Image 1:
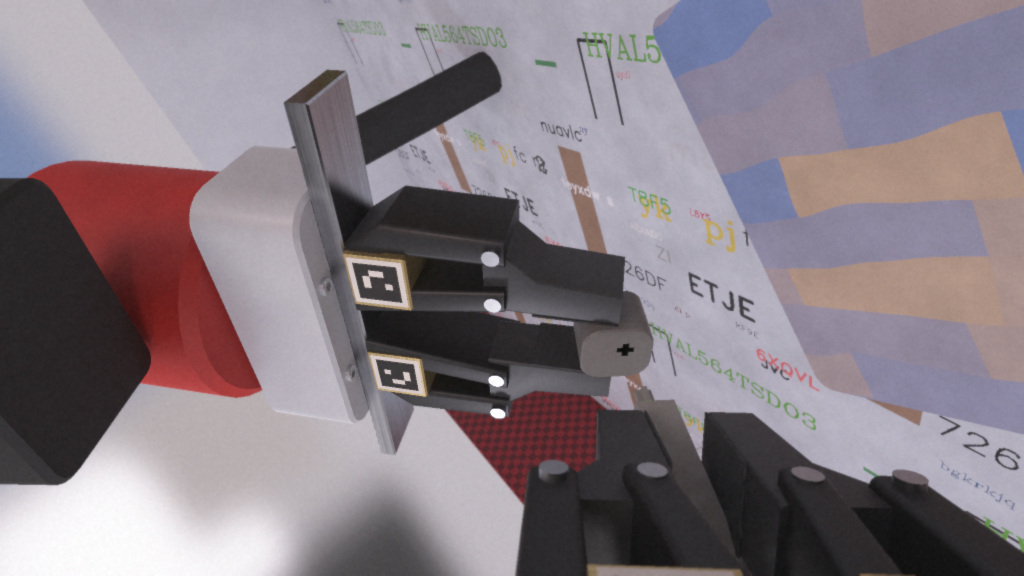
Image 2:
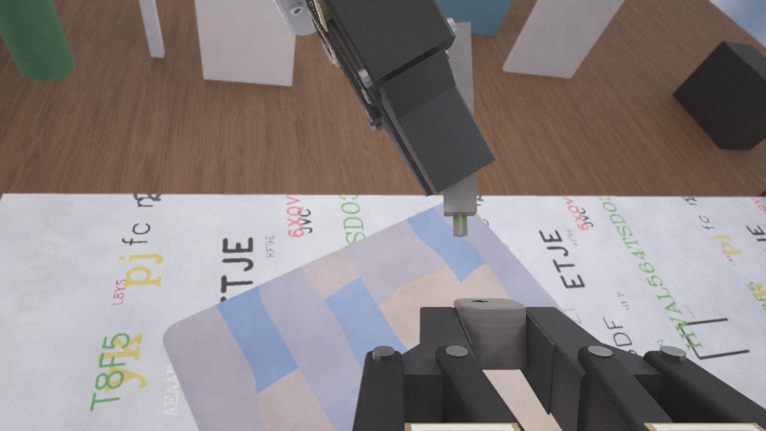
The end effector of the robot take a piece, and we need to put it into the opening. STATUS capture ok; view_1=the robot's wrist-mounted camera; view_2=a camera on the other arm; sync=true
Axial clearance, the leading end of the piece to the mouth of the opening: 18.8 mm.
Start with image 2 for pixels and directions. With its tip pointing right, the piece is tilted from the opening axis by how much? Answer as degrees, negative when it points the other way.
1
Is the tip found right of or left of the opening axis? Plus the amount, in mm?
Left, 5.3 mm
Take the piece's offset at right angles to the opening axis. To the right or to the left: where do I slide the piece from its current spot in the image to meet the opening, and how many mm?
To the right, 5.3 mm
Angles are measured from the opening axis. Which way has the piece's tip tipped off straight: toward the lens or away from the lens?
Toward the lens, by 5°.
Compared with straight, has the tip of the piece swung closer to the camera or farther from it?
closer
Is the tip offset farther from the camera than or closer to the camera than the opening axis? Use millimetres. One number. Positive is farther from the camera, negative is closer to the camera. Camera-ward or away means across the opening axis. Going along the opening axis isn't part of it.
-1.5
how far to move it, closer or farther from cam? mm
farther, 1.5 mm
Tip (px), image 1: (641, 391)
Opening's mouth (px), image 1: (625, 349)
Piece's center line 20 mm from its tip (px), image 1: (670, 465)
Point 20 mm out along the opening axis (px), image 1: (641, 409)
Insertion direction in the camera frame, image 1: [-0.04, -0.64, 0.77]
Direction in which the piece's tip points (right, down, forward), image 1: [-0.12, -0.63, 0.77]
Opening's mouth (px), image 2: (479, 301)
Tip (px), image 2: (460, 236)
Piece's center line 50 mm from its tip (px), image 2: (455, 74)
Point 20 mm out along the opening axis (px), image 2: (478, 232)
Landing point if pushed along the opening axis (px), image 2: (461, 301)
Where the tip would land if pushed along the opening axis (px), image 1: (626, 335)
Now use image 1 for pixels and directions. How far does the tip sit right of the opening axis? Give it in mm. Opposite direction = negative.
1.2
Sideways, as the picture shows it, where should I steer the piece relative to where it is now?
Further left
